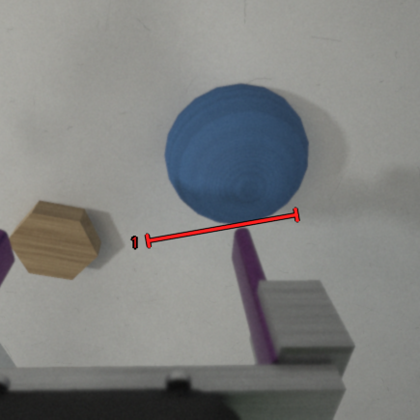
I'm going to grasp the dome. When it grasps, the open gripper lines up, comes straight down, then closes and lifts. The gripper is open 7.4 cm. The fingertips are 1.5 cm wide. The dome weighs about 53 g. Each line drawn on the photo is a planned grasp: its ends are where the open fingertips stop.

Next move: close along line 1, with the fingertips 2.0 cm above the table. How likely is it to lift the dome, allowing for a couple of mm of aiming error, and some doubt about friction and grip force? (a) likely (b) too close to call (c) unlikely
c
